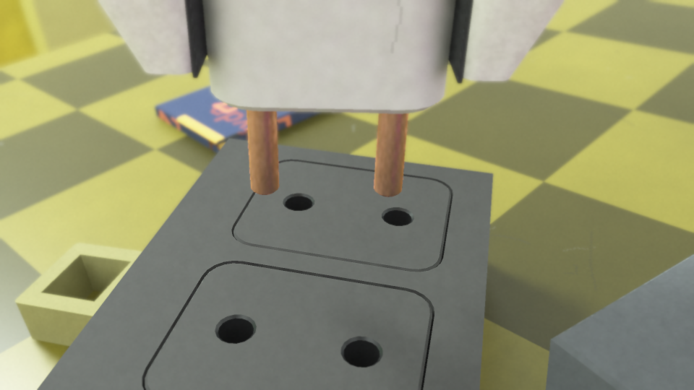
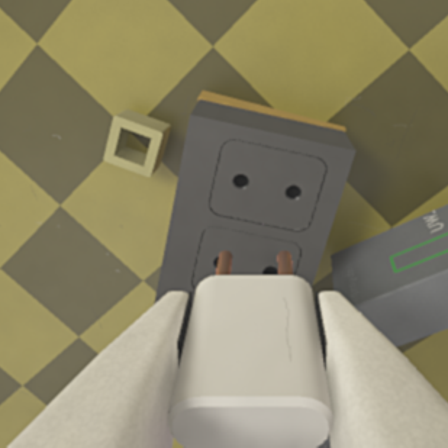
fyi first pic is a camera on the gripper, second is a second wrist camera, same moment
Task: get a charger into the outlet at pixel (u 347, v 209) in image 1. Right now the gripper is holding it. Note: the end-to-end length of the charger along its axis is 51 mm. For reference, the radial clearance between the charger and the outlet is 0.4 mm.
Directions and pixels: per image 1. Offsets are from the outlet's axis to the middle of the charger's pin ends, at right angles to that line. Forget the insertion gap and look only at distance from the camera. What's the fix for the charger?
Move it away from the camera.
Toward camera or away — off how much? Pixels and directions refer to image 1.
16.5 mm toward the camera.
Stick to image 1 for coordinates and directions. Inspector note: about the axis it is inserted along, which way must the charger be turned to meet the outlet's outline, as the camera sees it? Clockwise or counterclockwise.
clockwise
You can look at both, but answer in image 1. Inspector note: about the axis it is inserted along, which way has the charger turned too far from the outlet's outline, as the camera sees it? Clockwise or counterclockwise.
counterclockwise
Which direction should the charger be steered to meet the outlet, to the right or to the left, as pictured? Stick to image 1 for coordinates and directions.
It should be steered to the right.
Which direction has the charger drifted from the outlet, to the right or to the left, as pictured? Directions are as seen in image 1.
It has drifted to the left.
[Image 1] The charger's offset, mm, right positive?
-3.7 mm
